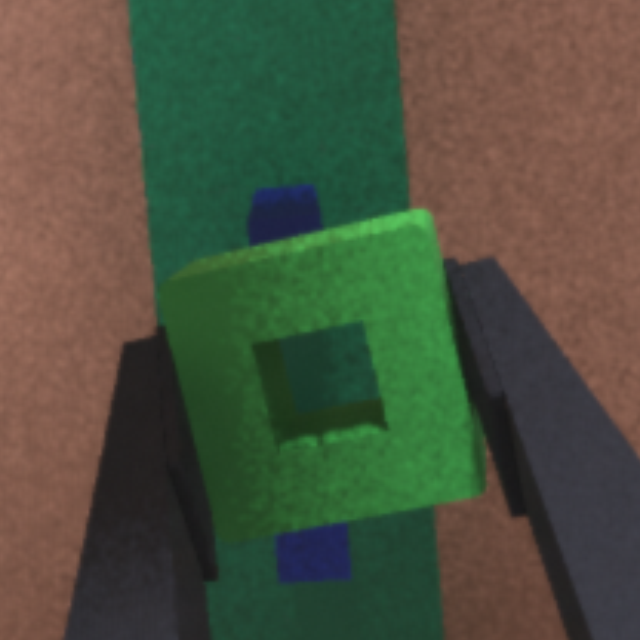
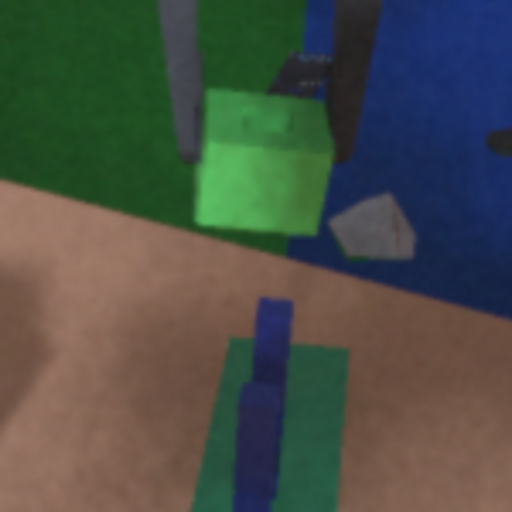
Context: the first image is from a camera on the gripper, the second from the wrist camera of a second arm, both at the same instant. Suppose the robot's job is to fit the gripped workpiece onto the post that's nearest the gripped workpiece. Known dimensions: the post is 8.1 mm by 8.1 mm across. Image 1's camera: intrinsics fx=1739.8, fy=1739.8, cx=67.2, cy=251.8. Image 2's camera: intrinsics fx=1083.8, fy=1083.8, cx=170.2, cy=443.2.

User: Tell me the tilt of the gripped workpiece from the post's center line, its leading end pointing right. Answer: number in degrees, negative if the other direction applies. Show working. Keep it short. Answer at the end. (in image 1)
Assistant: Leading end at (334, 354)
10 mm back along its center line: (325, 374)
If it were straight, that would be at (338, 374)
The difference has a component of 12.5 px left
At about 12.56 px/mm, that's 12.5 / 12.56 = 1.0 mm
Its tail end leans asin(1.0 / 10) = 6° that way, so its leading end points right
=> 6
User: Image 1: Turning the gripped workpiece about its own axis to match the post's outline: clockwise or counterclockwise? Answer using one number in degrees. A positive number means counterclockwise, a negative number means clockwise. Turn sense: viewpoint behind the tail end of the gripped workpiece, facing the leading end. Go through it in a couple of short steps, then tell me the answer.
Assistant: Across its leading end, its midline runs from (215, 380) to (458, 328)
Matched to the post, that would run from (212, 361) to (461, 347)
So it's rolled about 9° counterclockwise
=> -9
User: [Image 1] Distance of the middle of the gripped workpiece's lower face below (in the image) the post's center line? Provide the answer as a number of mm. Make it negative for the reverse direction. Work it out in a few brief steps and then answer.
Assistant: Leading end at (334, 354), post at (287, 253)
Gap along the axis ≈ 40.6 mm
Pushed straight on, it lands at (325, 296)
Its miss has a component of 42.4 px down in the image
Scale that way ≈ 9.1 px/mm
Offset = 42.4 / 9.1 = 4.7 mm
=> 4.7
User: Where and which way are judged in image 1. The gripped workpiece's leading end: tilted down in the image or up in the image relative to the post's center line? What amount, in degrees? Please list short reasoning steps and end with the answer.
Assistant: Leading end at (334, 354)
10 mm back along its center line: (325, 374)
If it were straight, that would be at (338, 374)
The difference has a component of 1.0 px down in the image
At about 12.28 px/mm, that's 1.0 / 12.28 = 0.1 mm
Its tail end leans asin(0.1 / 10) = 1° that way, so its leading end points up in the image
=> 1° up
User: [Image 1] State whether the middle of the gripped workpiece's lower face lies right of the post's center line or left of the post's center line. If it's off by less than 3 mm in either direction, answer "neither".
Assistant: right
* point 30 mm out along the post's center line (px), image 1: (287, 285)
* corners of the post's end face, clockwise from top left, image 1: (247, 220), (321, 213), (327, 287), (253, 293)
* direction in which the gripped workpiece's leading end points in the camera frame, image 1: [0.22, -0.10, 0.97]
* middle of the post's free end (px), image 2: (259, 395)
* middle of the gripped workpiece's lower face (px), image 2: (254, 201)
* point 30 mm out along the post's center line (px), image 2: (268, 267)
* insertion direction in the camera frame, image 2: [0.00, 0.76, 0.65]
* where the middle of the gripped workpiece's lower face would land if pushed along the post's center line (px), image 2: (244, 378)
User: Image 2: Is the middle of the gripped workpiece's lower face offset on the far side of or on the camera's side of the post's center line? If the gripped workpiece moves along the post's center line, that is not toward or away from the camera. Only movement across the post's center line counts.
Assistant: far side
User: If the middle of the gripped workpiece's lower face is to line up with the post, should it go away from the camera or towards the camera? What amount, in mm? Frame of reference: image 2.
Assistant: 5.3 mm towards
